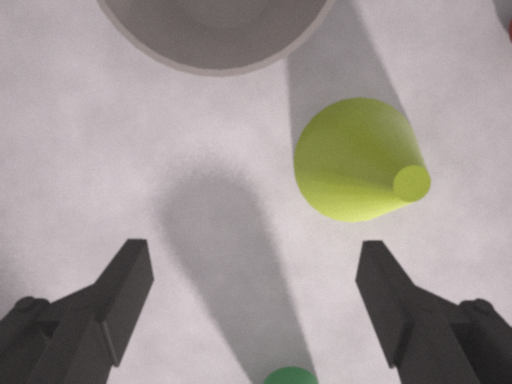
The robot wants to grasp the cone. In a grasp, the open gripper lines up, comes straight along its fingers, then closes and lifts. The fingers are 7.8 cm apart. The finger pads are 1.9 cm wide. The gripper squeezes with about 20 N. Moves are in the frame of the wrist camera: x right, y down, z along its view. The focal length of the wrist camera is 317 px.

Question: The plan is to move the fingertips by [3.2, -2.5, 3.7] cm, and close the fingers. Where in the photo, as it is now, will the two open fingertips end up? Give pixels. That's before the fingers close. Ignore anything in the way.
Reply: [240, 193] and [399, 194]

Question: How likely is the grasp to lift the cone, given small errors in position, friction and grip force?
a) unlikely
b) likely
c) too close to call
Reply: a

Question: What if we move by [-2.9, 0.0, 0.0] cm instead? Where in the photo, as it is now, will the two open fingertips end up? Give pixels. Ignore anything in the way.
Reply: [74, 259] and [281, 260]

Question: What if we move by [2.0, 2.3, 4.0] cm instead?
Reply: [217, 287] and [372, 288]
